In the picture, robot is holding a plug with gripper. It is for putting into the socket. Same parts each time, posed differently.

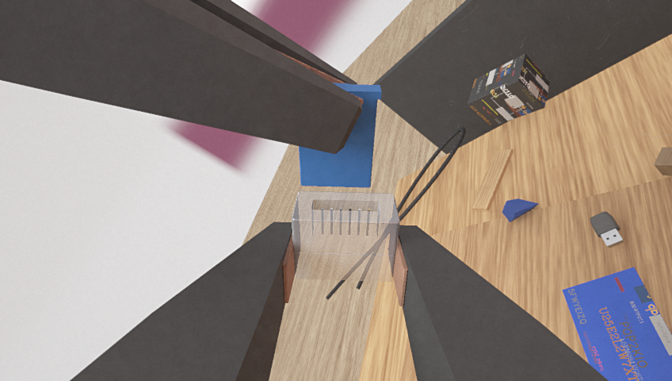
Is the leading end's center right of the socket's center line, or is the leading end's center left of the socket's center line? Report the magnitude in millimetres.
left, 3 mm
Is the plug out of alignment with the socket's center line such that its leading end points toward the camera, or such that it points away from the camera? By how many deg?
away, 2.9 degrees
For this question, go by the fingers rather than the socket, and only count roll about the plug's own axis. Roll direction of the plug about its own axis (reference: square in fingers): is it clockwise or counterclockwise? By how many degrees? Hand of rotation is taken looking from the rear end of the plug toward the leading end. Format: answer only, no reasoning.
0.0 degrees
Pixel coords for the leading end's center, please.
(335, 182)
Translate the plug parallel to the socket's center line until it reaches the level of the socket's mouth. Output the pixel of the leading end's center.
(335, 206)

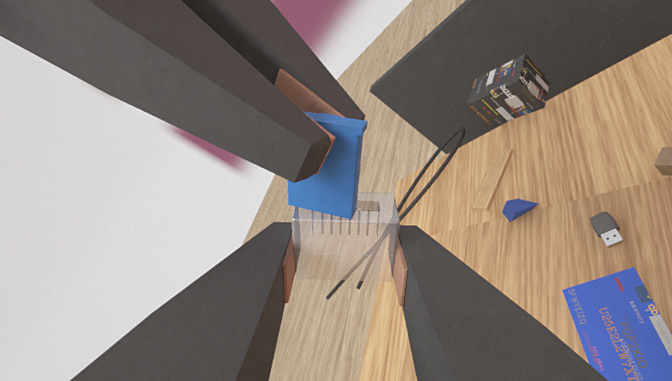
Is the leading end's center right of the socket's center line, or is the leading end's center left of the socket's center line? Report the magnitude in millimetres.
left, 8 mm
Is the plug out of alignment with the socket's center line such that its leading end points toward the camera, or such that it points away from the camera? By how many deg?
away, 0.6 degrees
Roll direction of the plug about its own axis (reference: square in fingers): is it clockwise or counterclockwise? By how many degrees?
counterclockwise, 14.0 degrees
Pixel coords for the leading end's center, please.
(322, 207)
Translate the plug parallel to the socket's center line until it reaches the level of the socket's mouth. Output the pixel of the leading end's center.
(322, 209)

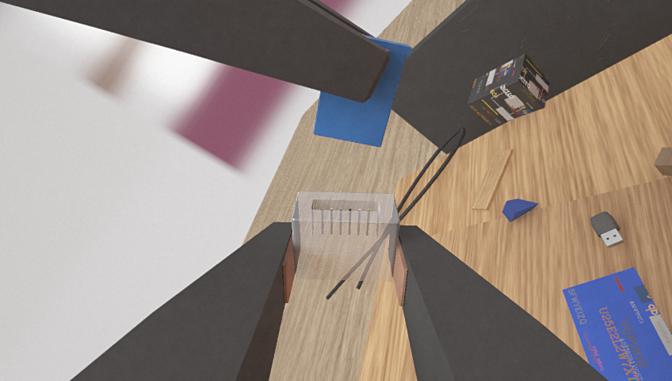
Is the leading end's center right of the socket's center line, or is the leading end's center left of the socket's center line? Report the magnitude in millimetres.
0 mm
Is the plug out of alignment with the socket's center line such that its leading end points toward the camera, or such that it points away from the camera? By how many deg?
toward, 1.0 degrees
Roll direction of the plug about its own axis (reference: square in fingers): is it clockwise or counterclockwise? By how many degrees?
clockwise, 0.1 degrees
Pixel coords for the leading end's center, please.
(347, 138)
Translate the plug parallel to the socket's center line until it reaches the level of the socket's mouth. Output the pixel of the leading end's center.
(345, 193)

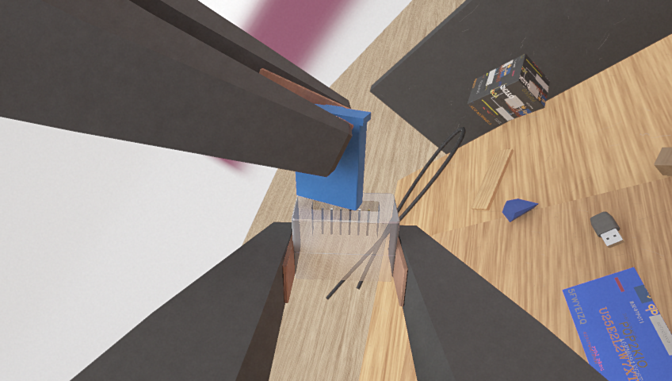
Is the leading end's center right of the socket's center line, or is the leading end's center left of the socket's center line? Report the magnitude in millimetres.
left, 5 mm
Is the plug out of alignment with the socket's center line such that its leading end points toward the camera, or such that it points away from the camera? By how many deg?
0.0 degrees
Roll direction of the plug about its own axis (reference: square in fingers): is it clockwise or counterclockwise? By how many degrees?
clockwise, 23.1 degrees
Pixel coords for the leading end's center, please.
(328, 199)
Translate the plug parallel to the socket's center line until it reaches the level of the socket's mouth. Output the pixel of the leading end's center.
(328, 204)

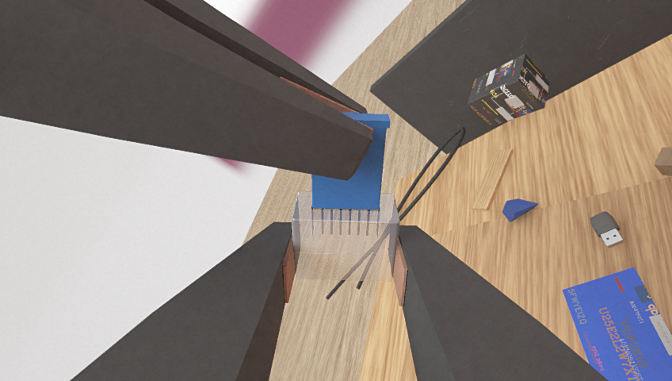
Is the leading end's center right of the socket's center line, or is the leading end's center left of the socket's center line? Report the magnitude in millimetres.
0 mm
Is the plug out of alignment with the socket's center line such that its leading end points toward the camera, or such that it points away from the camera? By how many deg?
0.0 degrees
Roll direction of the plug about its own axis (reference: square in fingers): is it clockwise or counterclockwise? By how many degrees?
0.0 degrees
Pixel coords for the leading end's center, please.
(345, 204)
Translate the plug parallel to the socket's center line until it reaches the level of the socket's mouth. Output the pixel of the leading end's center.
(345, 205)

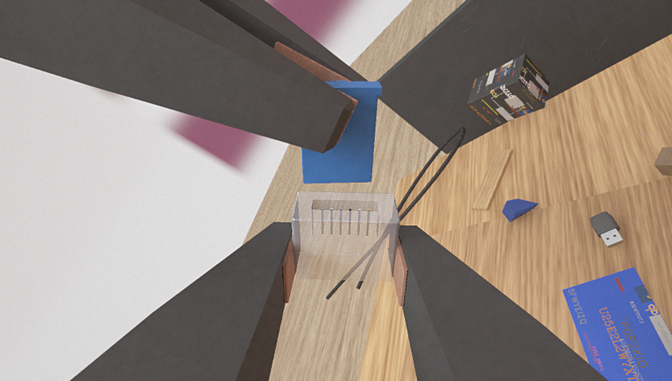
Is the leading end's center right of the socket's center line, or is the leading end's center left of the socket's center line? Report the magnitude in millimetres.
left, 3 mm
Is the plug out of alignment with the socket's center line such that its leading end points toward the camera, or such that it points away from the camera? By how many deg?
away, 2.4 degrees
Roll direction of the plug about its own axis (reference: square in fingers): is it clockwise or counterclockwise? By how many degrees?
counterclockwise, 19.1 degrees
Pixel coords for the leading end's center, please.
(337, 178)
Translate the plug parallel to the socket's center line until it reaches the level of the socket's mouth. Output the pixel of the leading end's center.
(336, 202)
